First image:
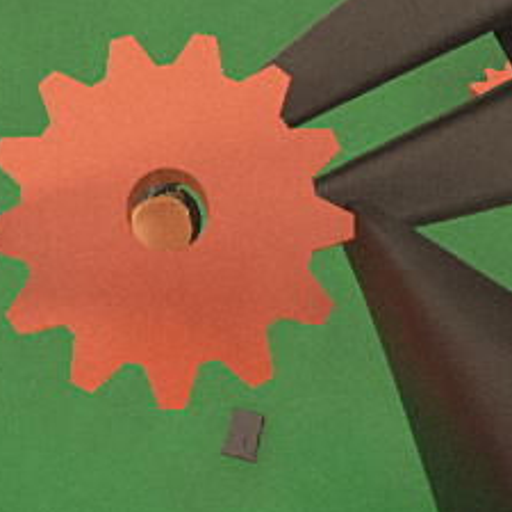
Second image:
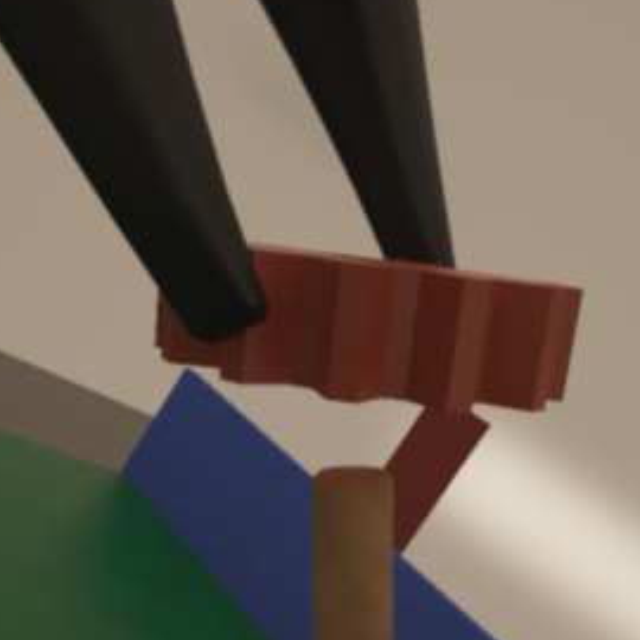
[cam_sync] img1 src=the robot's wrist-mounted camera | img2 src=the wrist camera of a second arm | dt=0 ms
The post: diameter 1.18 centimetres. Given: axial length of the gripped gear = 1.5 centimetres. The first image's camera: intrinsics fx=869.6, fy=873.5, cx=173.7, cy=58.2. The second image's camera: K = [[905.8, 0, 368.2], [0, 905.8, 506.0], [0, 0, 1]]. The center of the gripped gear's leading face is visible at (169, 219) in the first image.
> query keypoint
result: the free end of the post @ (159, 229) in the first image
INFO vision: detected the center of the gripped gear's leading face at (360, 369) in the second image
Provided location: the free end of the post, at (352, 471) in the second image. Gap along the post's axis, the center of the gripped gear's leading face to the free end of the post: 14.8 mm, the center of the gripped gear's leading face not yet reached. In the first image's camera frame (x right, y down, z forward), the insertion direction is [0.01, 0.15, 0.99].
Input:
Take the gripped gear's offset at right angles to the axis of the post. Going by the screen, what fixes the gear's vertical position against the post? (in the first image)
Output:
Bring it lower
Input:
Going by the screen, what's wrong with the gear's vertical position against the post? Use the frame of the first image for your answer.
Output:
It's high
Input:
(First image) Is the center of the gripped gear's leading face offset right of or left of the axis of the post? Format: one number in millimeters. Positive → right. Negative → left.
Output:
2.0
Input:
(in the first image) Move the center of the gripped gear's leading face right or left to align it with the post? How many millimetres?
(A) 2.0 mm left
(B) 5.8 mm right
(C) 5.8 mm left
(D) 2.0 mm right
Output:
A
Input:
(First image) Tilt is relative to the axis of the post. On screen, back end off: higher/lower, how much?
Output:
Higher, 8°
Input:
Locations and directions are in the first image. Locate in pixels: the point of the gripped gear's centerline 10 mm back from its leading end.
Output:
(168, 212)
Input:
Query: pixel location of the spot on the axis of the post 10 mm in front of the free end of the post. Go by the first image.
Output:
(157, 232)
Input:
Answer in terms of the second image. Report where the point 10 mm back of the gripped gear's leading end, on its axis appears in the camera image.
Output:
(369, 295)
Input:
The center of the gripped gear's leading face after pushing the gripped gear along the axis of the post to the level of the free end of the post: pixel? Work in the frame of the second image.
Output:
(360, 475)
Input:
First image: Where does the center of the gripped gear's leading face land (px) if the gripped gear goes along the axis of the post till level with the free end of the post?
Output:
(170, 216)
